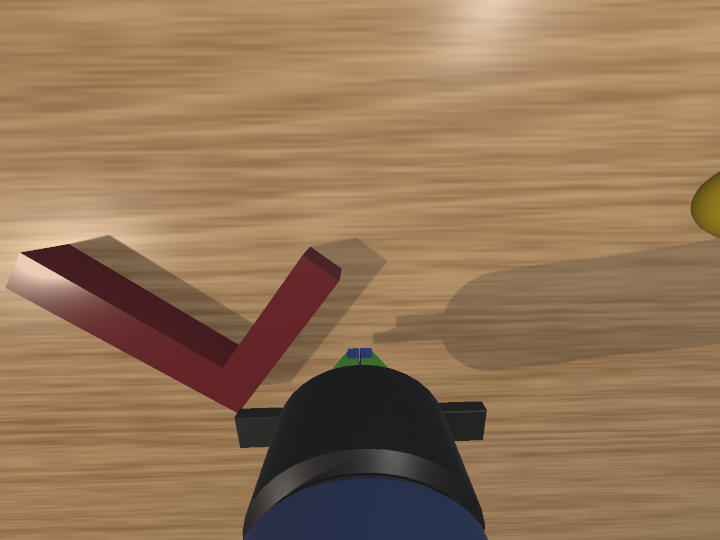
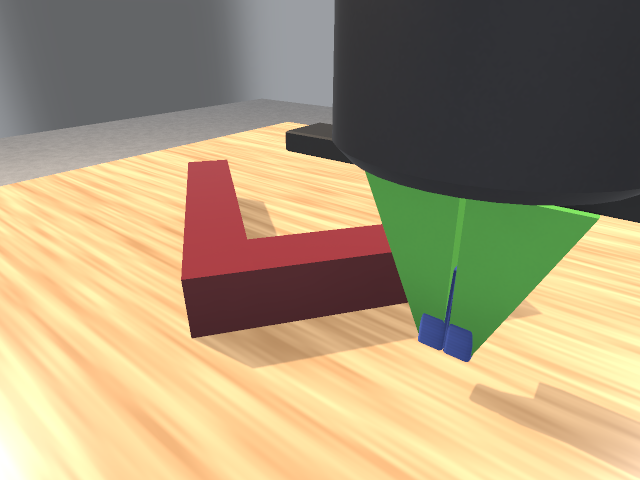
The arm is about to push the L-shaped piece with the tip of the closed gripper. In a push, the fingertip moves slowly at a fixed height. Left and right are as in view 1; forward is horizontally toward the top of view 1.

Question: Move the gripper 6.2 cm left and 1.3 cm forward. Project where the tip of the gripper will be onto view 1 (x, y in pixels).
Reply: [259, 336]

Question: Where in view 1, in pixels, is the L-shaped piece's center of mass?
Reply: [203, 325]

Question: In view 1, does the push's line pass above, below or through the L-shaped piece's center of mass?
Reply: Through it

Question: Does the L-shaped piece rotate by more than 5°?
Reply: No

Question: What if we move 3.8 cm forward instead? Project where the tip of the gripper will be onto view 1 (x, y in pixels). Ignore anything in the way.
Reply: [359, 298]

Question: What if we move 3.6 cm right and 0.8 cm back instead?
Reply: [414, 363]

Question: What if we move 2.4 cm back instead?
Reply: [359, 385]
